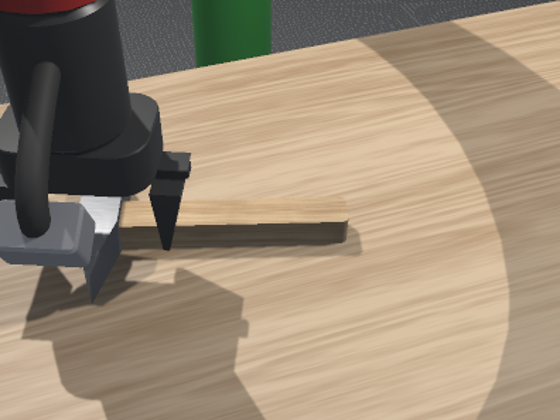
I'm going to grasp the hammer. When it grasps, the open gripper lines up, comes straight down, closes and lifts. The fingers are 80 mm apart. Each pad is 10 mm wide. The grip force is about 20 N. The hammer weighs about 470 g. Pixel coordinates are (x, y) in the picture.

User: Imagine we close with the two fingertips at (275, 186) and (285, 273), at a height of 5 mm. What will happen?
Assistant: It swings in the fingers, since they grip too far from its center of mass.
